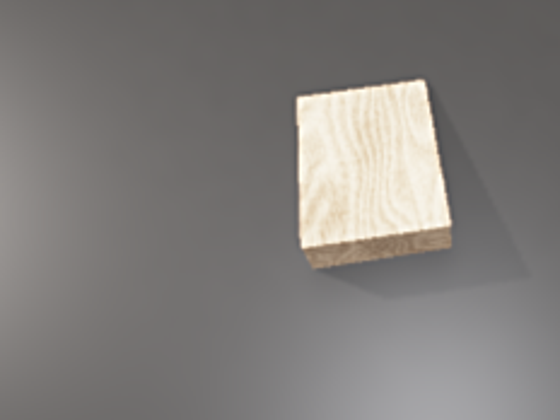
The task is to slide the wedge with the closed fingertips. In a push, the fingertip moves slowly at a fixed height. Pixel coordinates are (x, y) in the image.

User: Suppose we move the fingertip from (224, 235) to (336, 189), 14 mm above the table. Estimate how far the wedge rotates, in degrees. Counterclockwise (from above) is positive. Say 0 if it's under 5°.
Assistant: 0
